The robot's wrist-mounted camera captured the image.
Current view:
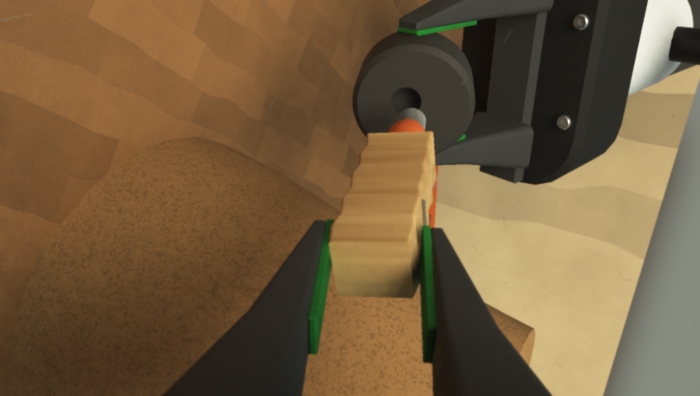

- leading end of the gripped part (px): (411, 120)
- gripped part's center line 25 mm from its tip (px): (399, 165)
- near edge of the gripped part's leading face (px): (413, 107)
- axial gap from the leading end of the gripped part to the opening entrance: 11 mm
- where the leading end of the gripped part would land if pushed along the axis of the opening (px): (413, 103)
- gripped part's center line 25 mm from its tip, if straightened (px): (407, 164)
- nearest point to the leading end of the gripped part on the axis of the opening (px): (403, 118)

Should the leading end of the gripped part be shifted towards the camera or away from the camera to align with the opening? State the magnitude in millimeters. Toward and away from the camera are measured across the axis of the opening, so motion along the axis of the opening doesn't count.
0 mm

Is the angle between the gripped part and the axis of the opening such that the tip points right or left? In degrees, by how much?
4° right

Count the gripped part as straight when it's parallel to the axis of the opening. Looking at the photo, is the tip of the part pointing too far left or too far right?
It's pointing too far right.
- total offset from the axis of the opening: 2 mm
